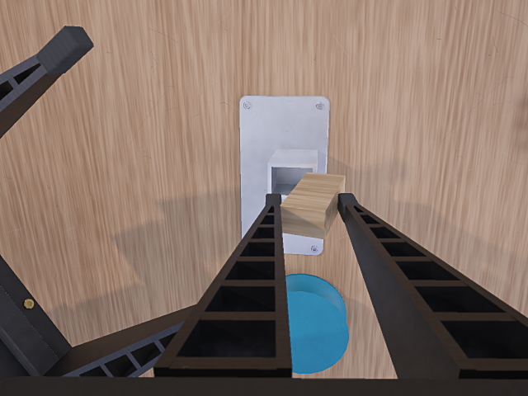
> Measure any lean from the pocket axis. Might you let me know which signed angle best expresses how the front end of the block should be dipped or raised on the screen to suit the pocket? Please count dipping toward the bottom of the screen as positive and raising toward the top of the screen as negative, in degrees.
+8°
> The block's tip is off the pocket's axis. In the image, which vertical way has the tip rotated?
Up
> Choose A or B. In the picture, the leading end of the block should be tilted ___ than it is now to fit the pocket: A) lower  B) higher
A
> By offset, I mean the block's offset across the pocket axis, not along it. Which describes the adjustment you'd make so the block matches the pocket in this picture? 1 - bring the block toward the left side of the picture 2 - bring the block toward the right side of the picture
1
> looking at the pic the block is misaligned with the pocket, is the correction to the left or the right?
to the left
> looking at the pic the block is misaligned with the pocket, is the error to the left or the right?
to the right
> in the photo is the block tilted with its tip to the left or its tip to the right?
right
